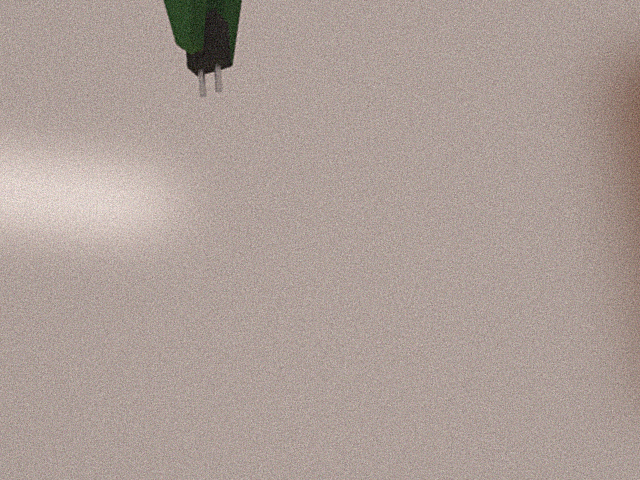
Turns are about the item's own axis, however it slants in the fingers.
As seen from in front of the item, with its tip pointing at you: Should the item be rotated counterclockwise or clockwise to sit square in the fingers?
counterclockwise
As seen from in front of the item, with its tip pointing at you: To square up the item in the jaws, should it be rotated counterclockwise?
yes
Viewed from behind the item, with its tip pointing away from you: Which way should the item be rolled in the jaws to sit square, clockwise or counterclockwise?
clockwise
